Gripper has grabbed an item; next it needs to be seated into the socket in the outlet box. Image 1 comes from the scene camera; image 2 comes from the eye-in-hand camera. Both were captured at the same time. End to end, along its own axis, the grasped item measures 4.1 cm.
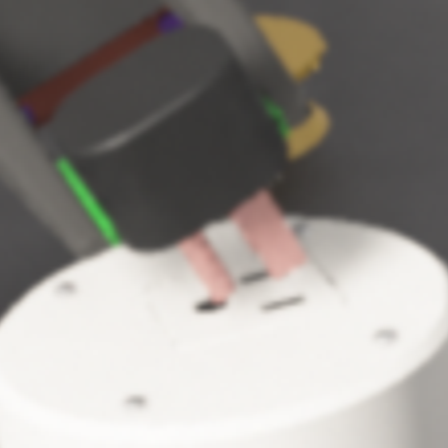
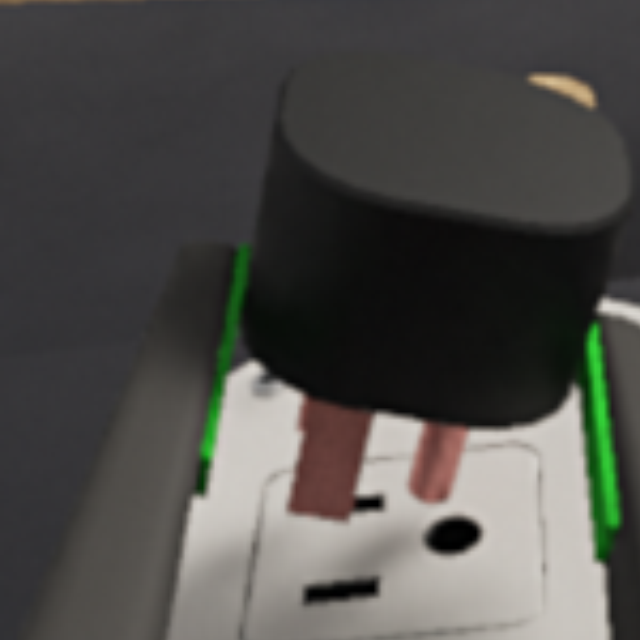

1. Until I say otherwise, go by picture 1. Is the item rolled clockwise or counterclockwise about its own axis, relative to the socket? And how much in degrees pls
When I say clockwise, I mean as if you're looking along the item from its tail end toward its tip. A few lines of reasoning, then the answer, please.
Across its tip, its midline runs from (213, 301) to (295, 247)
Matched to the socket, that would run from (213, 301) to (296, 247)
So it's rolled about 1° counterclockwise
Final answer: Counterclockwise, 1°
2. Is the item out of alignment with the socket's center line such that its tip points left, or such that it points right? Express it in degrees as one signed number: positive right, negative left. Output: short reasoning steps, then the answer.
Tip at (255, 274)
30 mm back along its center line: (170, 137)
If it were straight, that would be at (232, 111)
The difference has a component of 64.9 px left
At about 6.13 px/mm, that's 64.9 / 6.13 = 10.6 mm
Its tail end leans asin(10.6 / 30) = 21° that way, so its tip points right
Final answer: 21
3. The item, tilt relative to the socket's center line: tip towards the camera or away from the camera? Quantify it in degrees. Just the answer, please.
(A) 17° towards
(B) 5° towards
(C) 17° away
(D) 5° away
D
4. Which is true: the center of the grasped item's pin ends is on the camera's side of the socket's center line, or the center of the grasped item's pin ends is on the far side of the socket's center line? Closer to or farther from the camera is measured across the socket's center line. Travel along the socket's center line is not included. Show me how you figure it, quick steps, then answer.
Picture 1: tip at (255, 274), socket at (243, 297)
Picture 2: tip at (371, 482), socket at (395, 541)
Let g be the gap along the axis, d the offset away from picture 1's camera, and s the offset to the right in picture 1
s ≈ 2.4 mm
In picture 1 it looks 3.5 mm out along the axis: 0.9 g + 0.43 d = 3.5
In picture 2 it looks 6.3 mm out along the axis: 0.76 g - 0.6 d + 0.27 s = 6.3
Solving: g = 5.2 mm, d = -2.8 mm
Final answer: Camera's side
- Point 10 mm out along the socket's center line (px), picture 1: (236, 243)
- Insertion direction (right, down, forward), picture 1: [0.08, 0.95, 0.31]
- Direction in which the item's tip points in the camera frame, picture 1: [0.40, 0.81, 0.43]
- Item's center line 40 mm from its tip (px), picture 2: (455, 141)
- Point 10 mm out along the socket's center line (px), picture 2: (377, 465)
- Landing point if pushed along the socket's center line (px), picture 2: (380, 521)
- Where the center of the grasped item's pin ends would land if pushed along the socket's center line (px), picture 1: (258, 302)
